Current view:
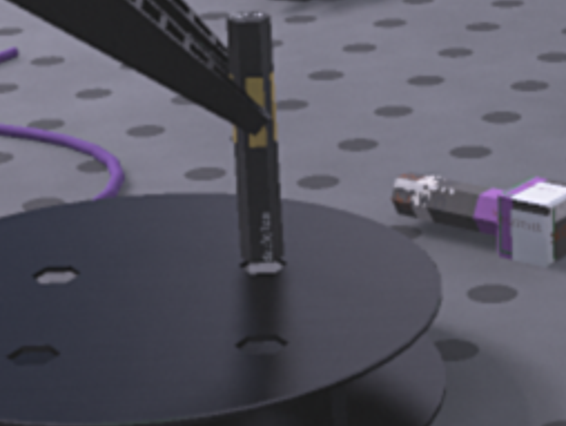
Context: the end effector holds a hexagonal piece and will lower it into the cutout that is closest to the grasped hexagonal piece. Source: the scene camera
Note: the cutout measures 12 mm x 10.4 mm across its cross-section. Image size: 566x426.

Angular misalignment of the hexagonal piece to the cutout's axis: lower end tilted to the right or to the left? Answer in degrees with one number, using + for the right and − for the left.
0

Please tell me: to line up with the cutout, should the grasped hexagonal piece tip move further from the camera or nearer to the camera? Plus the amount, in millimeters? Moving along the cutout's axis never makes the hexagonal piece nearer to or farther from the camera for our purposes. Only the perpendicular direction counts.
0.0 mm

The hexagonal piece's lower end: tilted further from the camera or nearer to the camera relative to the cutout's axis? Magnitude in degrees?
0 degrees
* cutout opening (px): (262, 264)
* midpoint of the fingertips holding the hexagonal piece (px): (262, 115)
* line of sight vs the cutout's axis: 69 degrees
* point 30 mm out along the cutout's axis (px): (255, 143)
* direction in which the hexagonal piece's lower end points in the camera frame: [0.06, 0.97, 0.24]
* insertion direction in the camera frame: [0.06, 0.97, 0.24]
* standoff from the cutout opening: 1.9 mm
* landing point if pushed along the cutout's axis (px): (262, 264)
